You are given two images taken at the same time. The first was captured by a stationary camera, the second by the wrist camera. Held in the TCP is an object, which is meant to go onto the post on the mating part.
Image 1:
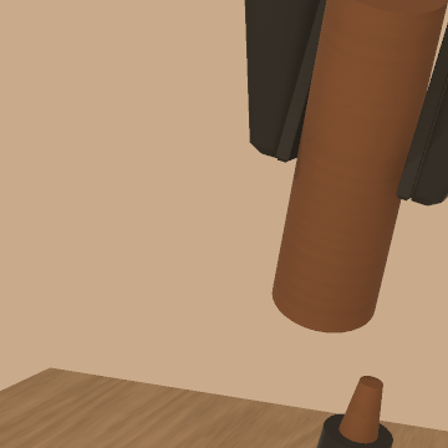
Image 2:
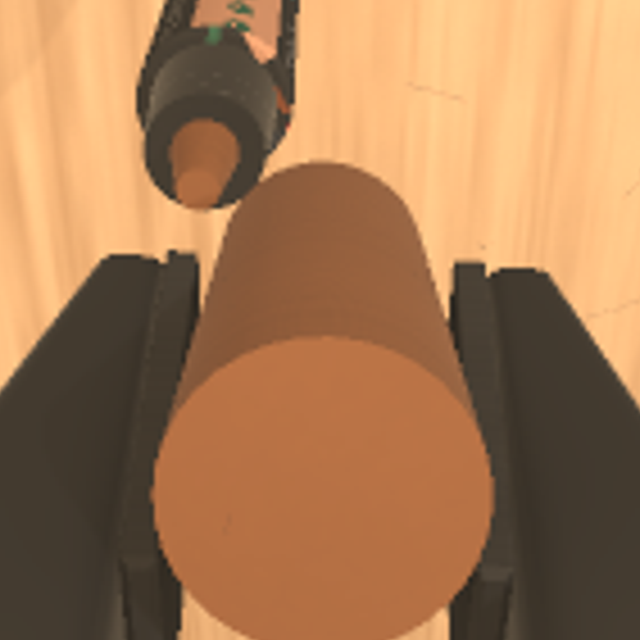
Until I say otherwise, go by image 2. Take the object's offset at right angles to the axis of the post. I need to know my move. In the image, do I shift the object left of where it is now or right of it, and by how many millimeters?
Left of it, 10.1 mm
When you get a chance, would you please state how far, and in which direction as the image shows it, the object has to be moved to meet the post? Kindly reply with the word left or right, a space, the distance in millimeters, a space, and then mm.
left 10.1 mm
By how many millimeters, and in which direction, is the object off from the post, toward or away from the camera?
1.1 mm away from the camera
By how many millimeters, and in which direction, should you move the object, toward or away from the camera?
1.1 mm toward the camera
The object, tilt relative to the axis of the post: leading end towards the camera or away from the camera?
Away
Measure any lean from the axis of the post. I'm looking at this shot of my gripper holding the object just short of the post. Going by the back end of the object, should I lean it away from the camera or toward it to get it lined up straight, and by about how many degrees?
Away from the camera, 12°
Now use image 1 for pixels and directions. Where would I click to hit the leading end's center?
(323, 301)
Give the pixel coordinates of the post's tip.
(371, 381)
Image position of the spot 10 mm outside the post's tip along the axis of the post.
(387, 321)
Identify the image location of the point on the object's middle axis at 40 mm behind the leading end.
(373, 62)
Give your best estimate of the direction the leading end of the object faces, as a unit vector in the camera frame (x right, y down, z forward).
[-0.15, 0.83, 0.54]
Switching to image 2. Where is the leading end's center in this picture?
(321, 261)
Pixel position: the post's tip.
(197, 190)
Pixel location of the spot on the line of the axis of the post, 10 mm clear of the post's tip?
(188, 240)
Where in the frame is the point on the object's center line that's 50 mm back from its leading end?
(322, 492)
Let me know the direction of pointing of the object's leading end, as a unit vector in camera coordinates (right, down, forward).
[-0.08, -0.23, 0.97]
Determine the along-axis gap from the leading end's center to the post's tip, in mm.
9.3 mm
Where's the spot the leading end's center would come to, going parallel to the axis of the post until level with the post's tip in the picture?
(321, 213)
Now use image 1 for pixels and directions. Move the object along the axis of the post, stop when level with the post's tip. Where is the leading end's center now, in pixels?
(309, 356)
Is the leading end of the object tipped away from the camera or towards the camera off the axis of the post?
Away
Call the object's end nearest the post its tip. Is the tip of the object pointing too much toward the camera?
No
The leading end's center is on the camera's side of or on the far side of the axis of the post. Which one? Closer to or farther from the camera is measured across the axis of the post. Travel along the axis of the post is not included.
Far side
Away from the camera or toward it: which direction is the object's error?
Away from the camera.
